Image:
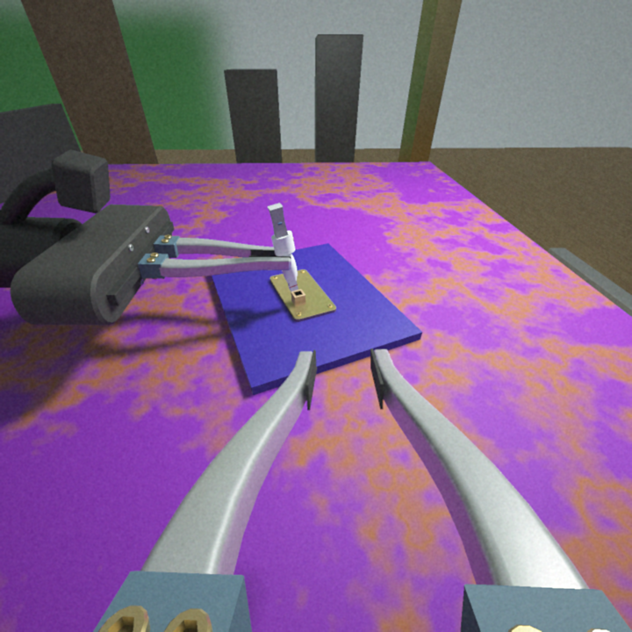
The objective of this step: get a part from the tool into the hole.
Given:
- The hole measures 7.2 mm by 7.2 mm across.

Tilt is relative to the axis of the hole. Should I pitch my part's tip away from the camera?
No.

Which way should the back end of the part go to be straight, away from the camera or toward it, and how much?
Away from the camera, 4 degrees.

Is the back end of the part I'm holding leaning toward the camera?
Yes.

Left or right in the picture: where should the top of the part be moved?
Right

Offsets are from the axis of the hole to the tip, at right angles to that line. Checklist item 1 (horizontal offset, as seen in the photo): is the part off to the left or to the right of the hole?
Left
